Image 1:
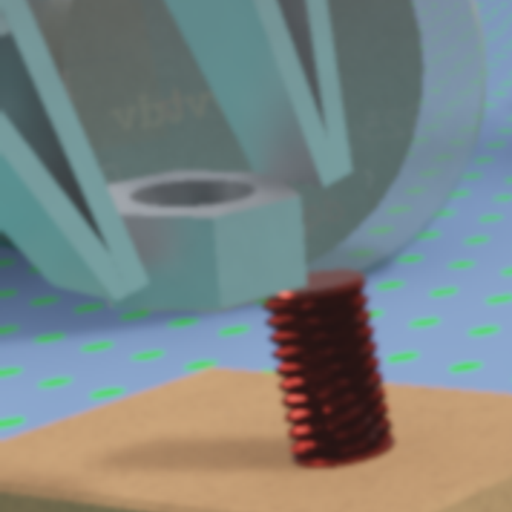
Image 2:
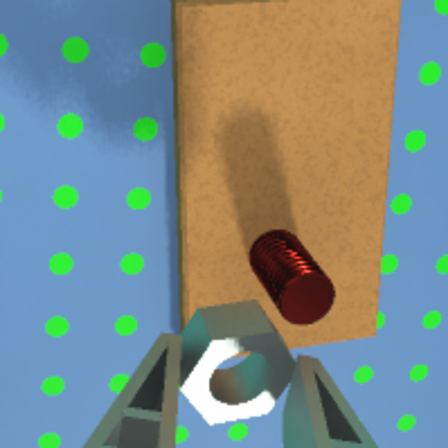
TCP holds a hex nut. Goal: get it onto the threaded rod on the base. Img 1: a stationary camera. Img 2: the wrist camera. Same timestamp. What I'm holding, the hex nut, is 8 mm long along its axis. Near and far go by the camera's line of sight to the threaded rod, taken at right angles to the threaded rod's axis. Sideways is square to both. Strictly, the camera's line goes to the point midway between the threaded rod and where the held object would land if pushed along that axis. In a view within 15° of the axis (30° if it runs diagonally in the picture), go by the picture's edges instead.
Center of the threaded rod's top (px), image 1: [312, 281]
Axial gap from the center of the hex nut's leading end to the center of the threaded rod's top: 4 mm
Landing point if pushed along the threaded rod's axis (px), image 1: [209, 324]
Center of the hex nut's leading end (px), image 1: [201, 285]
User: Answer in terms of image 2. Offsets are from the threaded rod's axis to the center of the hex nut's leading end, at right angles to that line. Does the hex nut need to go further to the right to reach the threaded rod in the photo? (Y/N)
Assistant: Y
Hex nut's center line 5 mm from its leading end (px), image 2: [234, 364]
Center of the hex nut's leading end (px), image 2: [224, 343]
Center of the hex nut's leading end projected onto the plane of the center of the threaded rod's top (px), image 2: [218, 332]
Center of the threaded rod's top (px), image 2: [307, 300]
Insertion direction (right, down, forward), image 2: [-0.26, -0.42, 0.87]
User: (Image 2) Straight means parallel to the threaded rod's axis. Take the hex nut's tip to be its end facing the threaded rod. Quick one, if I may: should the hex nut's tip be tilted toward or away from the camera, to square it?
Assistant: Away
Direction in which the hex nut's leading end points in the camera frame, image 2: [-0.29, -0.53, 0.80]
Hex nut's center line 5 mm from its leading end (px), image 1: [196, 231]
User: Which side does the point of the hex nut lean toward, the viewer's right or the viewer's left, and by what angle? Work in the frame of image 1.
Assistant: The viewer's left, 6°
